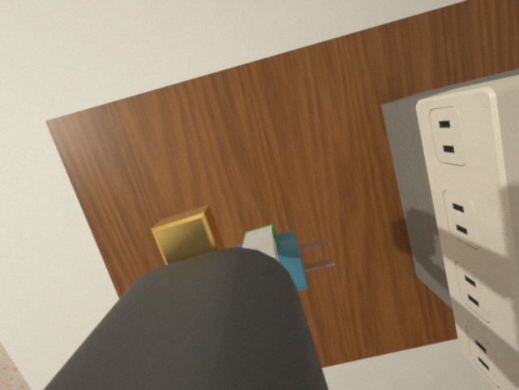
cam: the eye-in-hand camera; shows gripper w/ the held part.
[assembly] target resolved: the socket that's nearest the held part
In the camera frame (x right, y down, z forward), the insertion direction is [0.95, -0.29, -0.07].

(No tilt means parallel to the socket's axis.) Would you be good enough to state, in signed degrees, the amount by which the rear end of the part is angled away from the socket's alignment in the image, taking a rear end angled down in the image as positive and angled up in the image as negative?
-3°
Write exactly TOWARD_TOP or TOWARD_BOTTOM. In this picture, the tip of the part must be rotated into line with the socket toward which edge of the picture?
TOWARD_TOP
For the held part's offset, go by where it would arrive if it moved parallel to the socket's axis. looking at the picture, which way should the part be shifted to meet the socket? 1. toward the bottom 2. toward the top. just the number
1
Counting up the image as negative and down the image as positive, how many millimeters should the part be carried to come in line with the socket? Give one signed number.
+1.9 mm
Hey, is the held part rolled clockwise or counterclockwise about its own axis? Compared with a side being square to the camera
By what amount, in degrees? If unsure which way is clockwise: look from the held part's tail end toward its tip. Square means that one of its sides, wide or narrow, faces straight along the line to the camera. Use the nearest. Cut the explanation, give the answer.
Clockwise, 27°
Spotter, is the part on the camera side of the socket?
No
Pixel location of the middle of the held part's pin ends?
(330, 251)
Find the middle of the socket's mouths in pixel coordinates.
(459, 218)
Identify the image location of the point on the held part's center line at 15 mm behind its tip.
(305, 257)
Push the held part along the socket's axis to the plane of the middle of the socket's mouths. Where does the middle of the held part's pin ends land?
(454, 216)
